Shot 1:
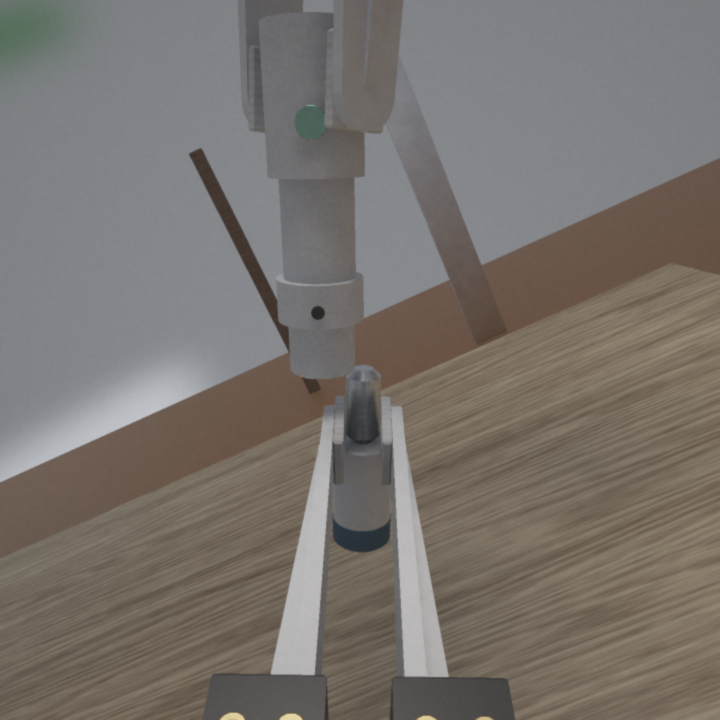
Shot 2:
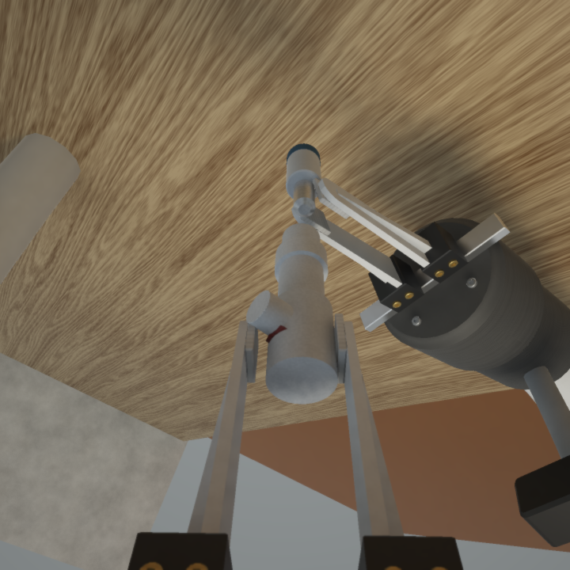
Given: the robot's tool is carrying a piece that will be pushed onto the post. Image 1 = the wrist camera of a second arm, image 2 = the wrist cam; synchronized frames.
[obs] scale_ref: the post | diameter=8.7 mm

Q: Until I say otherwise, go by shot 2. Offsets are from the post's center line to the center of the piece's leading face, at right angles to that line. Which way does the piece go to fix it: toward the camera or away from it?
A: Toward the camera, 12 mm.
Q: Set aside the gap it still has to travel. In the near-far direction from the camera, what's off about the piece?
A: It's too far from the camera.
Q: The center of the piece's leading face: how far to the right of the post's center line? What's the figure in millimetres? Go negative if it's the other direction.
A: -1
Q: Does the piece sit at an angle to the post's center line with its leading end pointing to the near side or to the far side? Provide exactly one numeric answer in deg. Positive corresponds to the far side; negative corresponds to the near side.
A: -2
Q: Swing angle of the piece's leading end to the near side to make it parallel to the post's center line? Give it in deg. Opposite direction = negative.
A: -2
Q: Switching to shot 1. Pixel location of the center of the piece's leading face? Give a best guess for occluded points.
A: (323, 368)
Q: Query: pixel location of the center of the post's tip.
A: (363, 368)
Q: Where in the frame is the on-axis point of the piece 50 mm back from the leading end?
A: (315, 144)
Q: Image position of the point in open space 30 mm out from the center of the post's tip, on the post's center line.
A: (365, 246)
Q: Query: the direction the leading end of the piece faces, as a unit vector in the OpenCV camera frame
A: [0.01, 0.95, 0.32]
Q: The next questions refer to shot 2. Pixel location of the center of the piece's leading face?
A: (301, 238)
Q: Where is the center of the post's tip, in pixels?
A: (304, 209)
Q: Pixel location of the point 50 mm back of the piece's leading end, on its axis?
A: (301, 325)
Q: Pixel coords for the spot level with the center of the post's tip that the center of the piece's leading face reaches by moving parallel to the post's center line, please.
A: (301, 235)
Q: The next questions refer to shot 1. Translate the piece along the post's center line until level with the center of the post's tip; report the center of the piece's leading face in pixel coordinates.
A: (323, 377)
